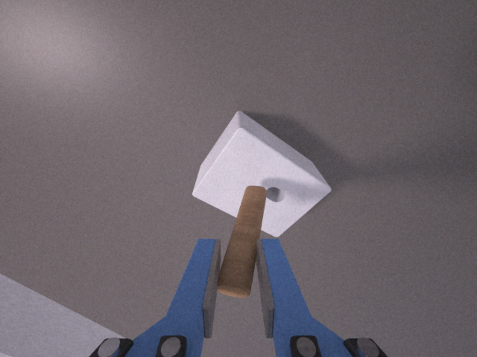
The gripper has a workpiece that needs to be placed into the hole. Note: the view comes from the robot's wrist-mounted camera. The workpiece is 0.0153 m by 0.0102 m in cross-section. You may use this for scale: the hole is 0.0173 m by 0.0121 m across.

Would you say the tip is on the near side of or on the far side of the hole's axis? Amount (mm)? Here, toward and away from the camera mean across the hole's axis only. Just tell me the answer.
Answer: Near side, 17.6 mm
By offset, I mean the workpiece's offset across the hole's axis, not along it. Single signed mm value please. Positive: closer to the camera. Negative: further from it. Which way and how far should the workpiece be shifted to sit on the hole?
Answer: -17.6
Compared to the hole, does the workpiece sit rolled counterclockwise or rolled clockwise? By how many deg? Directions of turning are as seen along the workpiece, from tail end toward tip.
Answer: Counterclockwise, 37 deg
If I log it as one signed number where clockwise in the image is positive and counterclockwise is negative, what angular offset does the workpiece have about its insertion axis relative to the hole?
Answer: -37°
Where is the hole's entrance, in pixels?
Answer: (275, 194)
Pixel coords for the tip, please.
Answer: (256, 190)
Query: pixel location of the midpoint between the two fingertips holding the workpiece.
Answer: (238, 250)
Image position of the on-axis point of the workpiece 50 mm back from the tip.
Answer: (241, 251)
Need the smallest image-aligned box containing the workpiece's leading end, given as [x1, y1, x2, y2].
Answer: [247, 185, 265, 195]
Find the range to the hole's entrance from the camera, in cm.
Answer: 16.1 cm
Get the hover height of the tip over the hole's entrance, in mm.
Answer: 13.0 mm
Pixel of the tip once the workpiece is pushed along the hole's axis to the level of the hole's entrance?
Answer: (254, 180)
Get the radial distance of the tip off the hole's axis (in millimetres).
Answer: 21.8 mm
